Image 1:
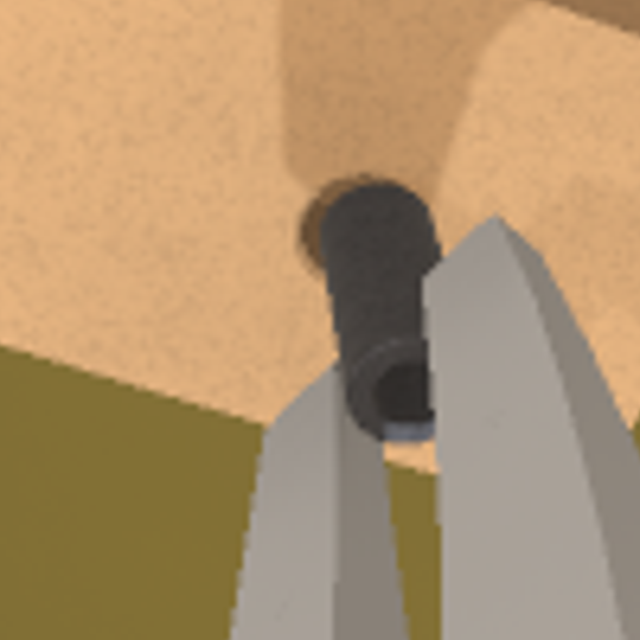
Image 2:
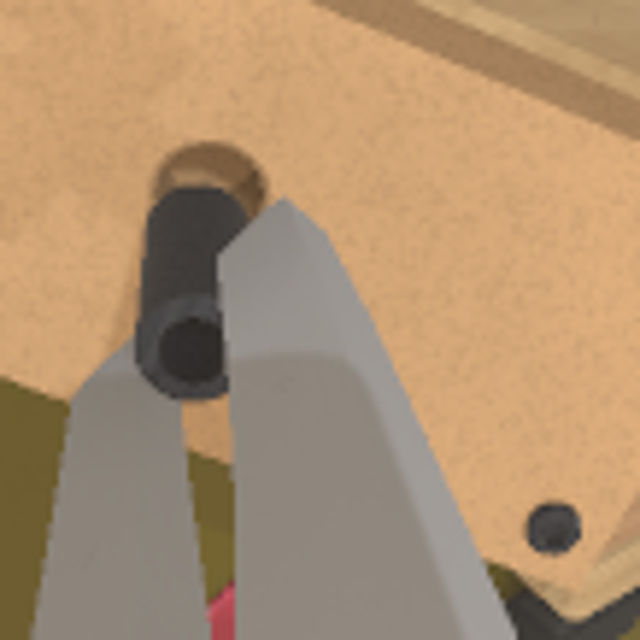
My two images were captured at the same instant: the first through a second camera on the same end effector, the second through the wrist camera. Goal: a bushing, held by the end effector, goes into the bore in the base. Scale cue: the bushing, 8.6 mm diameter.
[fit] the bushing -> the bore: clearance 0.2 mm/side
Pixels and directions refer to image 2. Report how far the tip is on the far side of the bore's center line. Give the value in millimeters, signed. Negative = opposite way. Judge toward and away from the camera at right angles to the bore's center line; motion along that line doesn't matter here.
1.8

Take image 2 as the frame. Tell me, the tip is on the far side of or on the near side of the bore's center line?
far side
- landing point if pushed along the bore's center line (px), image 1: [372, 213]
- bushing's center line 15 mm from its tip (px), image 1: [400, 342]
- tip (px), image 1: [377, 233]

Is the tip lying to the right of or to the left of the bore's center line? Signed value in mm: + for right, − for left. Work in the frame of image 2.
-0.8

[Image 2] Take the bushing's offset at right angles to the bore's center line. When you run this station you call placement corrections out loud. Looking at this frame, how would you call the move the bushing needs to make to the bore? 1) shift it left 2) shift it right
2
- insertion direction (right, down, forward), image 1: [-0.08, -0.43, 0.90]
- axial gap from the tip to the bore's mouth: 3.0 mm
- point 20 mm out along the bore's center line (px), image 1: [391, 381]
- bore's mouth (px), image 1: [361, 234]
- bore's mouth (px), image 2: [208, 198]
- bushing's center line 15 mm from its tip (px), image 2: [195, 313]
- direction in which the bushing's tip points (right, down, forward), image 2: [0.05, -0.32, 0.95]
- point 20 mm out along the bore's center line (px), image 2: [206, 303]

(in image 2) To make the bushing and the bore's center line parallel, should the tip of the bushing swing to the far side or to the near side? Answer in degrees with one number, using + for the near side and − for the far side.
0
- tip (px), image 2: [198, 232]
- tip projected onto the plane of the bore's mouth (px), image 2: [198, 218]
